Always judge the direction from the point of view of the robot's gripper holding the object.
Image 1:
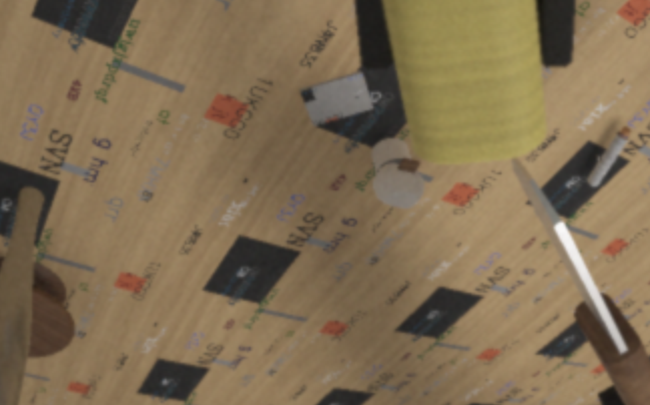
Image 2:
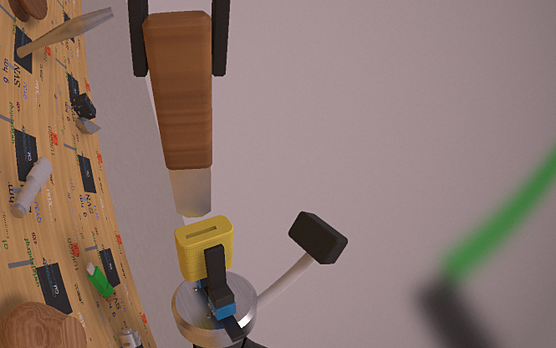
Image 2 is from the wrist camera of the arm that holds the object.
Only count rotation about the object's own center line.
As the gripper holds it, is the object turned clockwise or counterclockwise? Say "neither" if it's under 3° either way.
neither
